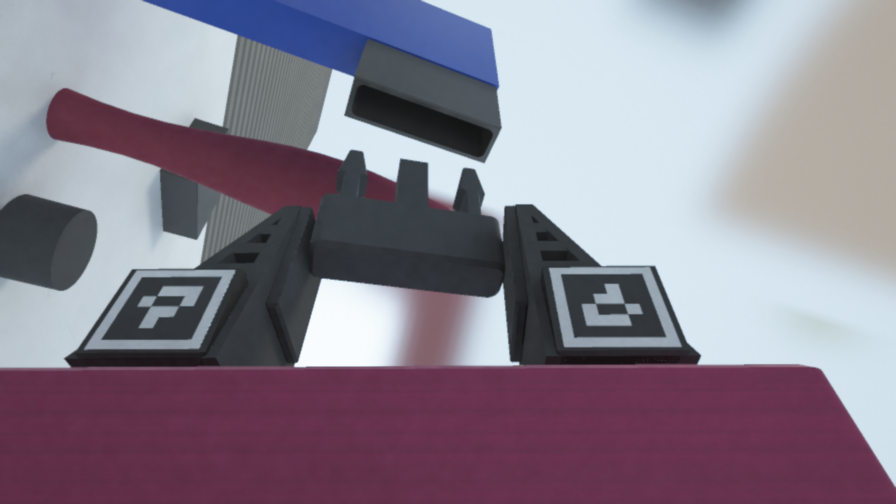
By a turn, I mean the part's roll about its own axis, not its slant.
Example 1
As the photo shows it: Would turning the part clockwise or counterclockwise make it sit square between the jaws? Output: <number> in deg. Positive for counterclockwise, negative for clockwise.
12.7

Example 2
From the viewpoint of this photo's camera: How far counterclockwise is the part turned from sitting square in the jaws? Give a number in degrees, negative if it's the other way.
-12.7
